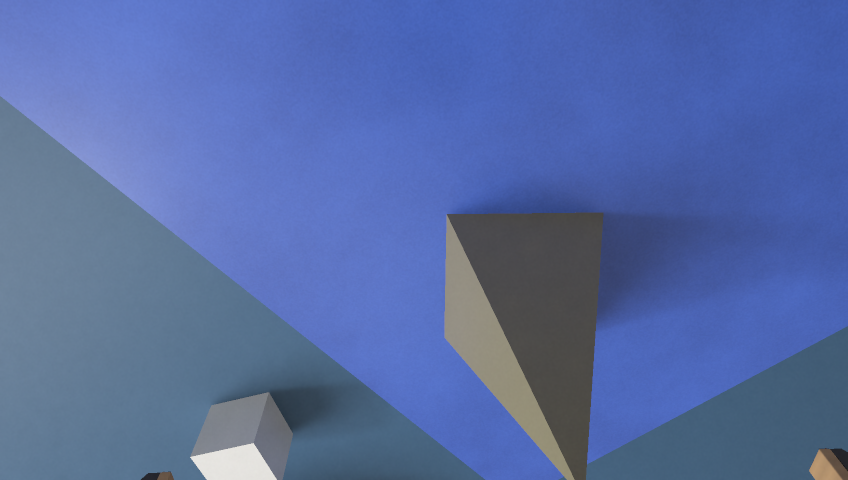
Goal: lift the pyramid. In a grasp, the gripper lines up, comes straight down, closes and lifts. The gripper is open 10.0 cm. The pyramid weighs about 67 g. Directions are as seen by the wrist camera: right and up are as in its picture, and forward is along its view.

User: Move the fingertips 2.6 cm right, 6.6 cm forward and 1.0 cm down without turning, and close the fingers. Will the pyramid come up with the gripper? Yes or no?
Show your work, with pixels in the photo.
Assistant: Open fingertips: (376, 414) and (739, 401)
Their height above the table: 5.1 cm
Way in: clear.
The fingers overlap it by 1.5 cm from their tips.
Width at the pads: 2.0 cm
Once gripped, the pads press on it about 15° from head-on.
Weight: about 67 g
Center of mass: (530, 316), 0.8 cm horizontally from the middle of where it's gripped
The pads can hold that.
Answer: Yes

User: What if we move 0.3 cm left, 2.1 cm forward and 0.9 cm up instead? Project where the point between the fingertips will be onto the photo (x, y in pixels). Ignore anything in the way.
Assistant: (467, 379)

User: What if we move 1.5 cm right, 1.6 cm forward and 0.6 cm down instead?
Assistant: (567, 469)
